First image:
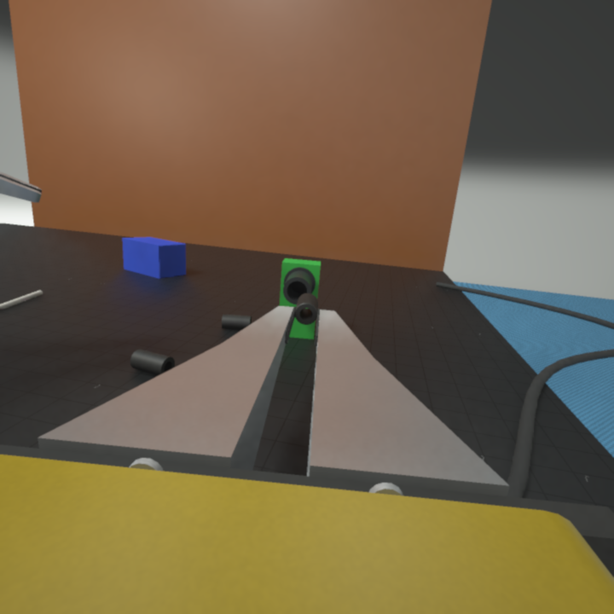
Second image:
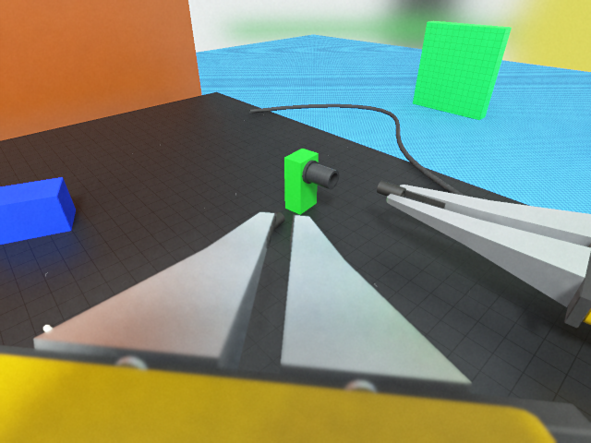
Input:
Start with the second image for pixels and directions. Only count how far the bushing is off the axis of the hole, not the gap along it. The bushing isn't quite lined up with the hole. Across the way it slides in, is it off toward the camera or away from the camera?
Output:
away

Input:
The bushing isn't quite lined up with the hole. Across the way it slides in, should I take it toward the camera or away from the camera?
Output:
toward

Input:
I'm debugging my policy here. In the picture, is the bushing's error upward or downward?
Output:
Upward
